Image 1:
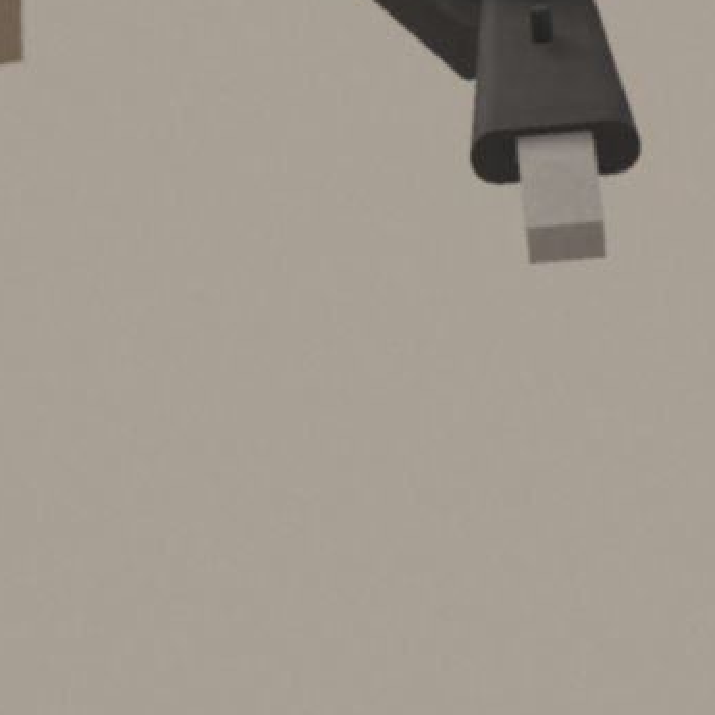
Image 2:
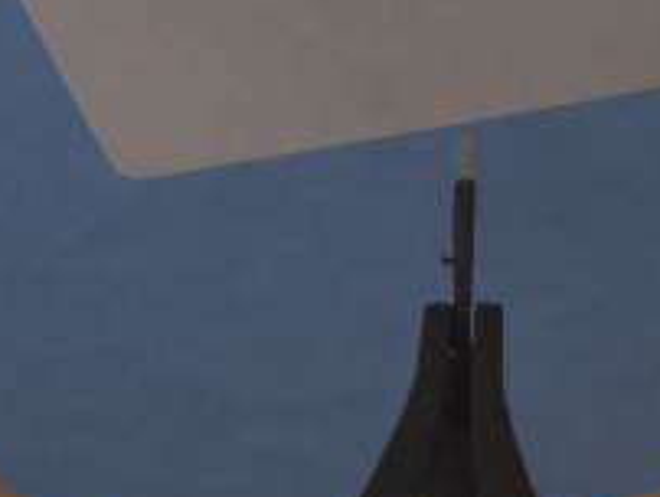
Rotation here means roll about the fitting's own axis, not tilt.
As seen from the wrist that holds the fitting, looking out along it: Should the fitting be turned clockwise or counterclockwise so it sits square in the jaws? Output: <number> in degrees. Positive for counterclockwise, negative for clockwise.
6
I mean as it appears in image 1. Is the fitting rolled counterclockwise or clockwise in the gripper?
counterclockwise
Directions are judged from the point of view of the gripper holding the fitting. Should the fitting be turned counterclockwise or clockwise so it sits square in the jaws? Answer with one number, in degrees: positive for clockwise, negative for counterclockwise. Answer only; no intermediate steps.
-6
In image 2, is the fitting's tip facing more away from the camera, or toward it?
away
